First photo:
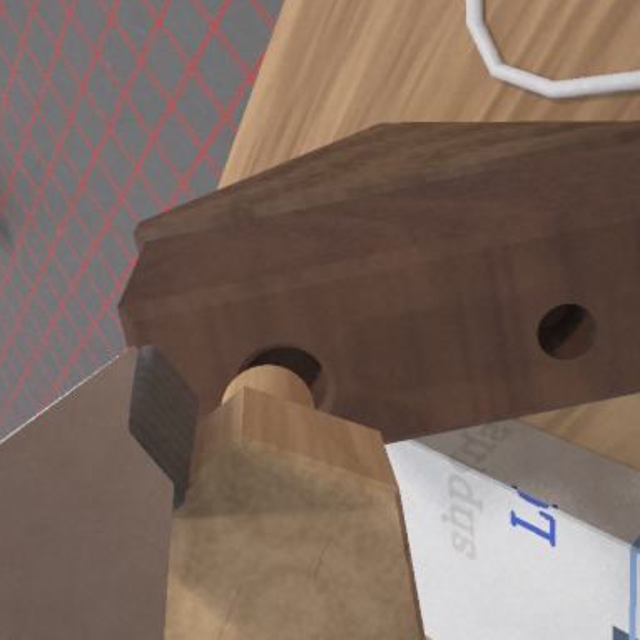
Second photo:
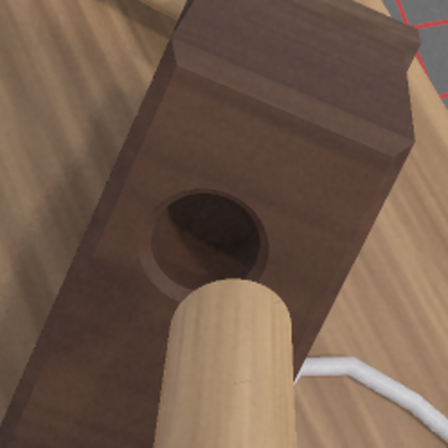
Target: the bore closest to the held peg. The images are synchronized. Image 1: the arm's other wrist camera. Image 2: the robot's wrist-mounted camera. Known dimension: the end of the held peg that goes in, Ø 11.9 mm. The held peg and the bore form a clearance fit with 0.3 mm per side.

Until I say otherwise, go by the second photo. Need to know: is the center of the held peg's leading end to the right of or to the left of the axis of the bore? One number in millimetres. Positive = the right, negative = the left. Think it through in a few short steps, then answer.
Leading end at (231, 330), bore at (203, 248)
Gap along the axis ≈ 14.0 mm
Pushed straight in, it lands at (248, 252)
Its miss has a component of 44.1 px to the right
Scale that way ≈ 8.81 px/mm
Offset = 44.1 / 8.81 = 5.0 mm
Answer: 5.0

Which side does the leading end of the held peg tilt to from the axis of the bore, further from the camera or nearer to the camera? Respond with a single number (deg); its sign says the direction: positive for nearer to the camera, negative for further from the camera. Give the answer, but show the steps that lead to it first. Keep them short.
Leading end at (231, 330)
10 mm back along its center line: (227, 408)
If it were straight, that would be at (214, 401)
The difference has a component of 4.9 px further from the camera
At about 9.88 px/mm, that's 4.9 / 9.88 = 0.5 mm
Its back end leans asin(0.5 / 10) = 3° that way, so its leading end points nearer to the camera
Answer: 3
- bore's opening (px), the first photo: (284, 389)
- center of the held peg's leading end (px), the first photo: (267, 410)
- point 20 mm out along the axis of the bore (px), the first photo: (288, 467)
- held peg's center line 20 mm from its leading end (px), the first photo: (269, 482)
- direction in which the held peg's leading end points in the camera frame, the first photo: [-0.04, -0.08, 1.00]
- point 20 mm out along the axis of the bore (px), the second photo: (166, 366)
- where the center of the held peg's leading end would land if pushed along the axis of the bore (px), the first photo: (267, 362)
